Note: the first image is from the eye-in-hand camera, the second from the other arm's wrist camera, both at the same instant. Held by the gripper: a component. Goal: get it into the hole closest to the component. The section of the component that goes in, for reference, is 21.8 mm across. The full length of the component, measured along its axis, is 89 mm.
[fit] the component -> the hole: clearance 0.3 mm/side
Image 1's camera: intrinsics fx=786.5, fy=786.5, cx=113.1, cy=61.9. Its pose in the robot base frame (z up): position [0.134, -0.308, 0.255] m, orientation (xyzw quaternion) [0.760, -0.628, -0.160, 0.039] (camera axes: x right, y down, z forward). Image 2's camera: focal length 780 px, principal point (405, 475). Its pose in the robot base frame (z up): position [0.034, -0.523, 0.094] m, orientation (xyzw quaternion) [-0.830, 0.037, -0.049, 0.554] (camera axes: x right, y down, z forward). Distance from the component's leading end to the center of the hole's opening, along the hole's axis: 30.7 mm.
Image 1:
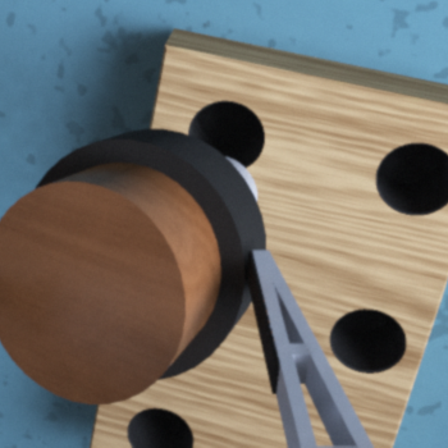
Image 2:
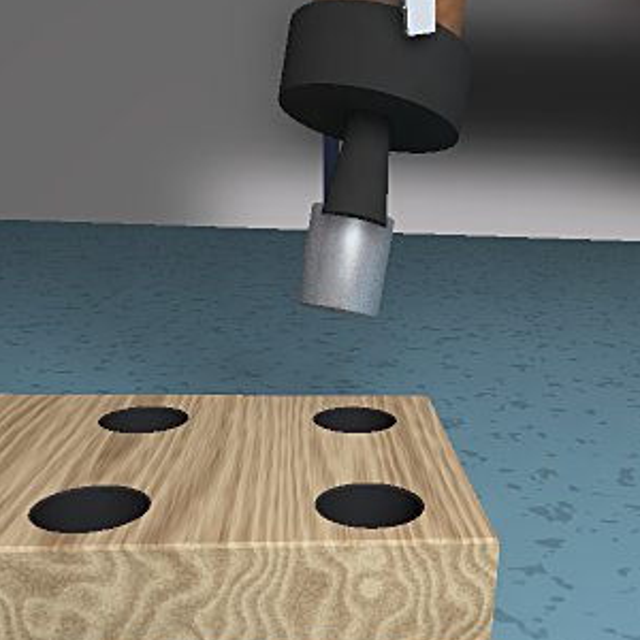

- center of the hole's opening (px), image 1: (226, 137)
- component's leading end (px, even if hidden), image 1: (219, 194)
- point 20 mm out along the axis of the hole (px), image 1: (222, 161)
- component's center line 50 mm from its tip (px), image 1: (156, 238)
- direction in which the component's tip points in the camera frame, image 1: [0.39, -0.04, 0.92]
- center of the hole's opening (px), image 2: (354, 419)
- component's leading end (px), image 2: (337, 310)
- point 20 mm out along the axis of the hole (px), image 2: (355, 349)
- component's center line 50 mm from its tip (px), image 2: (369, 117)
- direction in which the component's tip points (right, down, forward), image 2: [-0.18, 0.98, 0.12]
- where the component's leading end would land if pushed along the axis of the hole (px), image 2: (336, 420)
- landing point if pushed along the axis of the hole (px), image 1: (225, 153)

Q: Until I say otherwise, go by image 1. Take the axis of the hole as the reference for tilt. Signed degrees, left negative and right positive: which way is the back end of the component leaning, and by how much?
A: -13.6°

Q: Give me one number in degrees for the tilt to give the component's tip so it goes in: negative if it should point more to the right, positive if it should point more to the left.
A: +13.6°

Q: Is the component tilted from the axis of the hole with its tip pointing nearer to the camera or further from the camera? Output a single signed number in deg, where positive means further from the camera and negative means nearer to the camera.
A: 11.0

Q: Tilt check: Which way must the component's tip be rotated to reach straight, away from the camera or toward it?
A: The tip must be rotated 11.0° toward the camera.

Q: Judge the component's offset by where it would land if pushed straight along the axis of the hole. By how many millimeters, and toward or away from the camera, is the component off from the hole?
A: 5.3 mm away from the camera.
